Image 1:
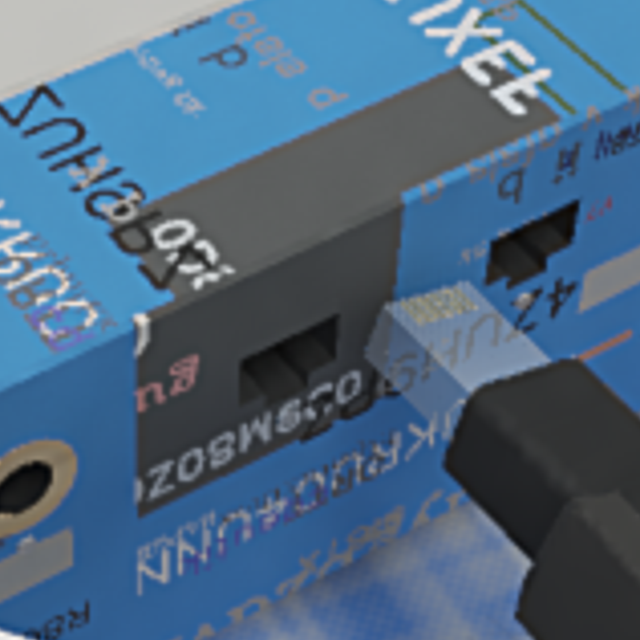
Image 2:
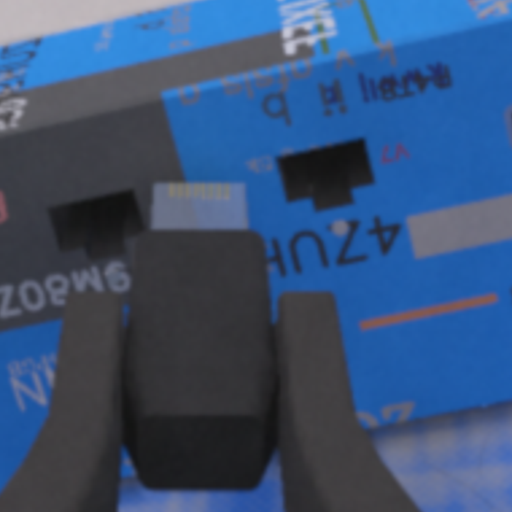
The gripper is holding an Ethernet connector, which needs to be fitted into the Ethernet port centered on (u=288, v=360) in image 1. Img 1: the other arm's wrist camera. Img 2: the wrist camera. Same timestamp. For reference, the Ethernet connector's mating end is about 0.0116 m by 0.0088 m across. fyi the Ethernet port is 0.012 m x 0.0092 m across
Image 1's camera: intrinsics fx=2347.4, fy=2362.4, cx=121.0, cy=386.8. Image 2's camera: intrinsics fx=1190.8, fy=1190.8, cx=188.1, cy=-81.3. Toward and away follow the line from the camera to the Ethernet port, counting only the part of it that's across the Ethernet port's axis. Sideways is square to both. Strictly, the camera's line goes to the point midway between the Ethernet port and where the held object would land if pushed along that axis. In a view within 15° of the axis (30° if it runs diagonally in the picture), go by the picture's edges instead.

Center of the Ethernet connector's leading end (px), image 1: (415, 317)
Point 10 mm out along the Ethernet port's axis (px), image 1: (347, 423)
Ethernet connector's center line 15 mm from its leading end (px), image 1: (508, 410)
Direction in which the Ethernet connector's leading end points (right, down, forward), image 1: [-0.54, -0.63, 0.56]
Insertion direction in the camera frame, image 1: [-0.53, -0.62, 0.57]
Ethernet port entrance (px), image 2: (96, 221)
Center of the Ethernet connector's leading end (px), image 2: (199, 204)
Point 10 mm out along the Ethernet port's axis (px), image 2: (89, 261)
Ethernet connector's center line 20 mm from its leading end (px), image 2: (199, 293)
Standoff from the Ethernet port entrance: 2.2 mm
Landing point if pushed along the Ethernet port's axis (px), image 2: (199, 196)
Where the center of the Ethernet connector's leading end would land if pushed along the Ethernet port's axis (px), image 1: (402, 303)

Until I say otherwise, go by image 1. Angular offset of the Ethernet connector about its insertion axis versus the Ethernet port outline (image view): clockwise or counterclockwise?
clockwise

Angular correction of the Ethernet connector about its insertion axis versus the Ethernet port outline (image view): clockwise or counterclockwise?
counterclockwise

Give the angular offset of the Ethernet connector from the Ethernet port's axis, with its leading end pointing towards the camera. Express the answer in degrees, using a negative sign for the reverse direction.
+1

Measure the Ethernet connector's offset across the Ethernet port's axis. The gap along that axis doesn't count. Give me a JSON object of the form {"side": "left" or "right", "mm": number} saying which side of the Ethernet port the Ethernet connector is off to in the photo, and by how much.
{"side": "right", "mm": 12.2}

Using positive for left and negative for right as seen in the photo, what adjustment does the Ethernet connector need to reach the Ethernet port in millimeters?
+12.2 mm
